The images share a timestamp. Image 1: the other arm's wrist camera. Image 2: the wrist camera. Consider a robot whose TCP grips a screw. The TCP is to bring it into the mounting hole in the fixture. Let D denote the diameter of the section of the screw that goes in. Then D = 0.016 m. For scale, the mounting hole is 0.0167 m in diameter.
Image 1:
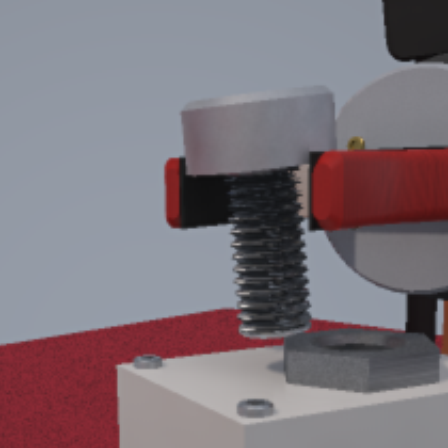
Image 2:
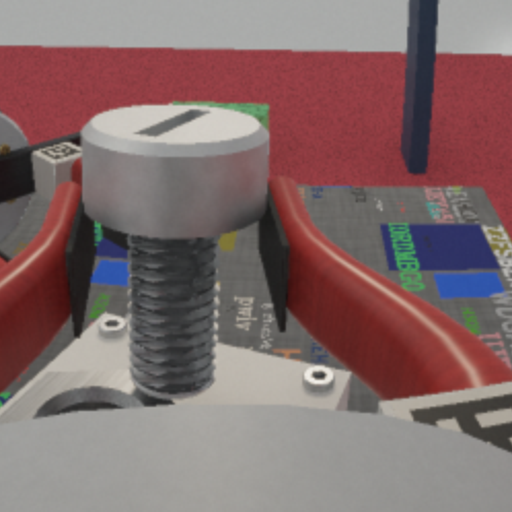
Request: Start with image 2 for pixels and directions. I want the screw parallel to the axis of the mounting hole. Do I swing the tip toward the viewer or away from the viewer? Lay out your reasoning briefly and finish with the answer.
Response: If it were straight, the screw would be seen about 51° from end-on
It's seen about 56° from end-on
Its rear end leans 56 - 51 = 5° away from the viewer, so its tip points toward the viewer
Answer: Away

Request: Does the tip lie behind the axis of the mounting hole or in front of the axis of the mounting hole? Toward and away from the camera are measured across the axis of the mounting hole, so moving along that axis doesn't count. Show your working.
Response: Image 2: tip at (172, 377), mounting hole at (90, 422)
Image 1: tip at (275, 330), mounting hole at (357, 341)
Let g be the gap along the axis, d the offset away from image 2's camera, and s the offset to the right in image 2
s ≈ 15.3 mm
In image 2 it looks 6.6 mm out along the axis: 0.74 g + 0.67 d - 0.05 s = 6.6
In image 1 it looks 2.3 mm out along the axis: 0.98 g - 0.17 d + 0.06 s = 2.3
Solving: g = 2.8 mm, d = 7.9 mm
Answer: Behind

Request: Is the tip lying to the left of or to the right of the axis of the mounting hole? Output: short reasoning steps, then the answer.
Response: Tip at (172, 377), mounting hole at (90, 422)
Gap along the axis ≈ 2.7 mm
Pushed straight in, it lands at (173, 388)
Its miss has a component of 85.3 px to the right
Scale that way ≈ 5.58 px/mm
Offset = 85.3 / 5.58 = 15.3 mm
Answer: Right

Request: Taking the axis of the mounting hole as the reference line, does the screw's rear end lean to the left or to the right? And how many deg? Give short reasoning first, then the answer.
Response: Tip at (172, 377)
30 mm back along its center line: (174, 227)
If it were straight, that would be at (166, 234)
The difference has a component of 8.7 px to the right
At about 6.03 px/mm, that's 8.7 / 6.03 = 1.4 mm
Its rear end leans asin(1.4 / 30) = 3° that way, so its tip points to the left
Answer: Right, 3°
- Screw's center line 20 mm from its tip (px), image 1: (267, 236)
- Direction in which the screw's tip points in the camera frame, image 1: [0.12, 0.96, 0.26]
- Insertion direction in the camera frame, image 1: [0.03, 0.98, 0.22]
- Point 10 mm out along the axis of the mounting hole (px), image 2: (84, 379)
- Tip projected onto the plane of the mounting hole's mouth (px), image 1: (275, 342)

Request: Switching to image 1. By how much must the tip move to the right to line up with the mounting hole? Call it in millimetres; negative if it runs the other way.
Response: +17.2

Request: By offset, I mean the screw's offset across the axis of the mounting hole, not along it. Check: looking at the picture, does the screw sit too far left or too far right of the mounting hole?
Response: Too far left
